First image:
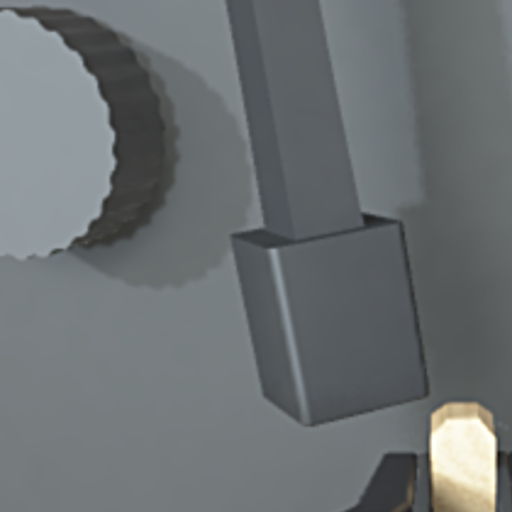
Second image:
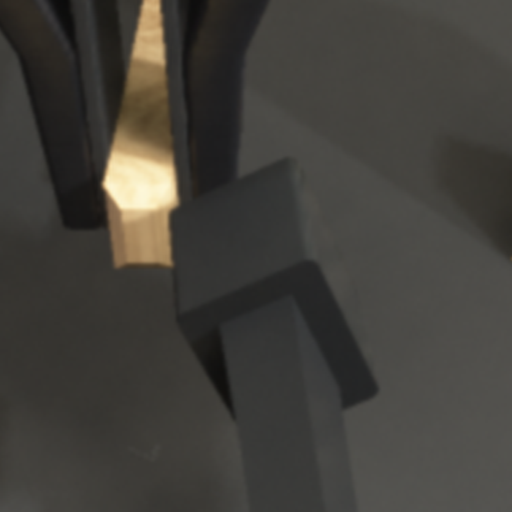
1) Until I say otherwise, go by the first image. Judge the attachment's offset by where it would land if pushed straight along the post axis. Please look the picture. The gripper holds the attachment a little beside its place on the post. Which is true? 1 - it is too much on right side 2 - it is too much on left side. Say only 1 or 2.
2
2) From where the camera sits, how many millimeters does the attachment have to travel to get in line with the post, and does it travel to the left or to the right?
13.0 mm, to the right
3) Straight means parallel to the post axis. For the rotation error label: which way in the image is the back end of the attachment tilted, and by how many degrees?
Left, 7°
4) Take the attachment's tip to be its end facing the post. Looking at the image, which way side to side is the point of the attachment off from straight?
Right
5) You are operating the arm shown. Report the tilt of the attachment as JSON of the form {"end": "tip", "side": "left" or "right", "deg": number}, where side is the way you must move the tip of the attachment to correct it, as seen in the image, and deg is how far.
{"end": "tip", "side": "left", "deg": 7}
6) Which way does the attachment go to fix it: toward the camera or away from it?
Toward the camera, 1.1 mm.
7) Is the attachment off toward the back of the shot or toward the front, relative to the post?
Toward the back
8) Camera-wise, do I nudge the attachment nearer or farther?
nearer
